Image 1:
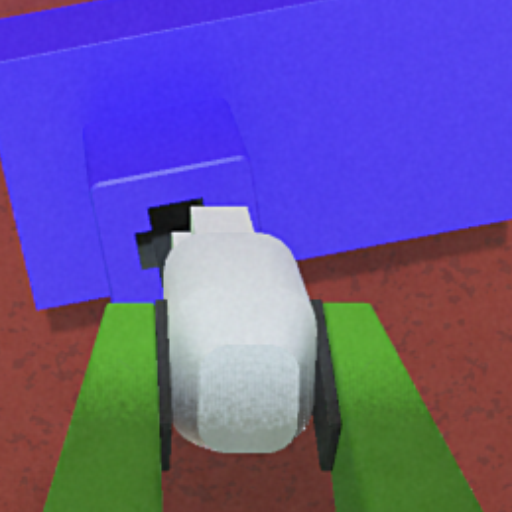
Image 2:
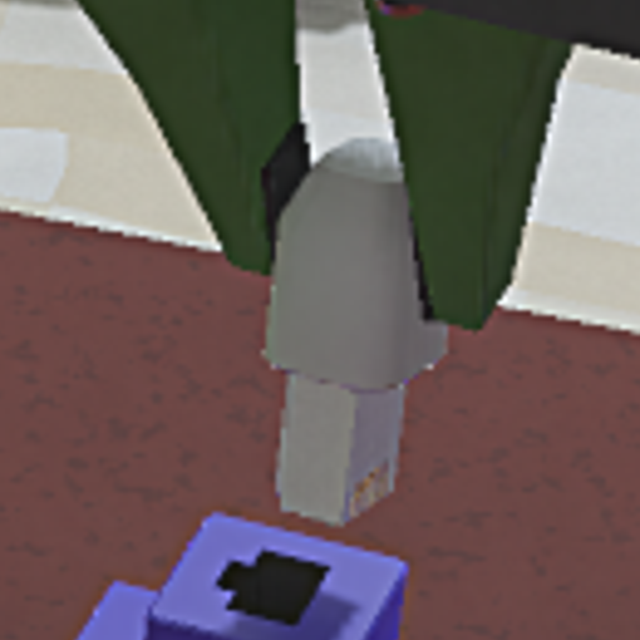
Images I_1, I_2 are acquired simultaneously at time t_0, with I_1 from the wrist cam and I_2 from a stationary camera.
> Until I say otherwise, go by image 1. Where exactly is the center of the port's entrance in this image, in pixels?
(182, 243)
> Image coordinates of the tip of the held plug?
(217, 251)
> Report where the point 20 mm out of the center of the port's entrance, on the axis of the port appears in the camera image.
(203, 333)
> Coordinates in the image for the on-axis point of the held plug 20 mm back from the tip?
(233, 325)
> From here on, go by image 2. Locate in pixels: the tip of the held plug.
(336, 501)
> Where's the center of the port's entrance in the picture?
(278, 587)
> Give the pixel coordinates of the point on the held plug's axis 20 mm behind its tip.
(359, 309)
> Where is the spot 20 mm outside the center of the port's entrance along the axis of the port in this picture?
(301, 412)
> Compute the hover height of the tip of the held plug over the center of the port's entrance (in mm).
9.0
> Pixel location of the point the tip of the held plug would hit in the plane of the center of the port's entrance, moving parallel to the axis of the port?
(326, 579)
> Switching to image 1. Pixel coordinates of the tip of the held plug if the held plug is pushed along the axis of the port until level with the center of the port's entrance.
(207, 214)
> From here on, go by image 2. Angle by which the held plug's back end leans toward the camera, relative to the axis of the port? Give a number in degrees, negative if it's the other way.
-9.1
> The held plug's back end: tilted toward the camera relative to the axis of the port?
no
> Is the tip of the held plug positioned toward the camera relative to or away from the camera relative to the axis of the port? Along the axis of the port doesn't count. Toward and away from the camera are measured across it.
away
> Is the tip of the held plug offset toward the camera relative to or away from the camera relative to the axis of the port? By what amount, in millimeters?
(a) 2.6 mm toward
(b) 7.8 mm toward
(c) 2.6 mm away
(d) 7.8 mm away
c
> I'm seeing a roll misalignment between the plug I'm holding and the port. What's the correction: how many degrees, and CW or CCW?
10.3° CCW
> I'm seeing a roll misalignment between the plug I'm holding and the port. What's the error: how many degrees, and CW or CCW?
10.3° CW
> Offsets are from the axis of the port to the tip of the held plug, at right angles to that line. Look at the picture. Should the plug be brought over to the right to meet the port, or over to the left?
left
